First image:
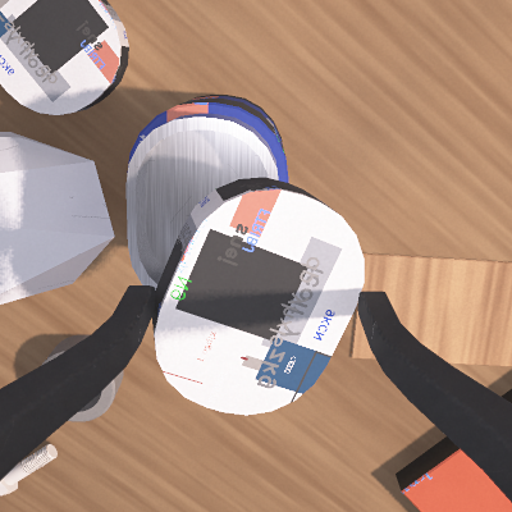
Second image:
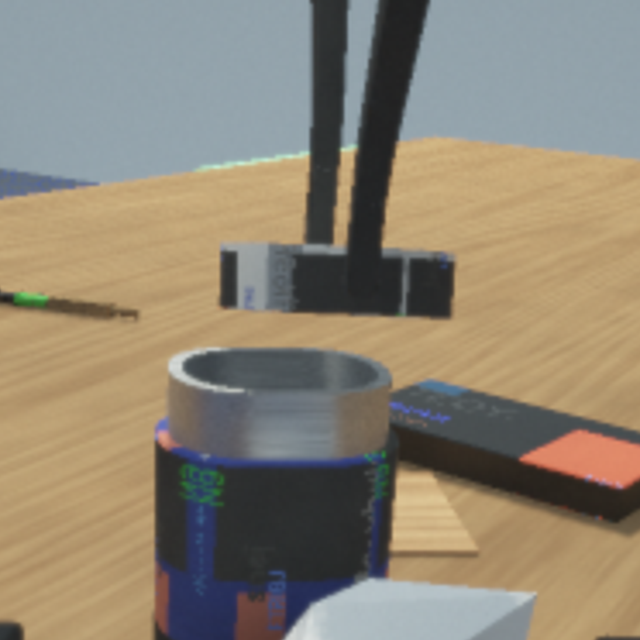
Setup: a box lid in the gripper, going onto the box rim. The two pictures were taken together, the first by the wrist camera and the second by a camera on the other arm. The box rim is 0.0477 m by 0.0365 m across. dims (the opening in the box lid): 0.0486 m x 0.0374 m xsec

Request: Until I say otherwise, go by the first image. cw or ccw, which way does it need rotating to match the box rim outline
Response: ccw

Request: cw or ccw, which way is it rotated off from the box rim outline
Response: cw

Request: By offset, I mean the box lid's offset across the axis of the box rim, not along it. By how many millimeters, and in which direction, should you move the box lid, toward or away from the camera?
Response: 11.3 mm toward the camera

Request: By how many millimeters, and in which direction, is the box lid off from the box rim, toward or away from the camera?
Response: 11.3 mm away from the camera

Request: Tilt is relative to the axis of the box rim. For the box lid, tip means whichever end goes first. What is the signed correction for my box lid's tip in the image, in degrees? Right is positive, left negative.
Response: 12°

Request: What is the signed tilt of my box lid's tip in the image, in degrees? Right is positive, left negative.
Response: -12°

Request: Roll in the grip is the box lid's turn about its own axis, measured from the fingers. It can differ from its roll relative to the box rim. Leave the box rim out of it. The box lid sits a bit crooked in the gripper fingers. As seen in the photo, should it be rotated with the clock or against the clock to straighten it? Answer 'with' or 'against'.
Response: against

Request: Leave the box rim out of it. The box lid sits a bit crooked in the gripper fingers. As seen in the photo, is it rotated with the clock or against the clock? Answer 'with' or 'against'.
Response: with
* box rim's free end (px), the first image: (203, 218)
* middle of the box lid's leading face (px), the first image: (249, 285)
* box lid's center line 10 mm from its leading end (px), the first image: (258, 301)
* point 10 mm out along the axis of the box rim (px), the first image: (199, 228)
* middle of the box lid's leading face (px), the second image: (335, 313)
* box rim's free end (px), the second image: (280, 369)
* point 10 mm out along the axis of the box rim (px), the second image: (282, 322)
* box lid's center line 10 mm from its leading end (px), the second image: (338, 267)
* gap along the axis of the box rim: 9.4 mm
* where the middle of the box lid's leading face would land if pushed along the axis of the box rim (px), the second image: (333, 355)
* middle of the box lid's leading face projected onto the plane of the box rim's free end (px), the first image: (250, 273)
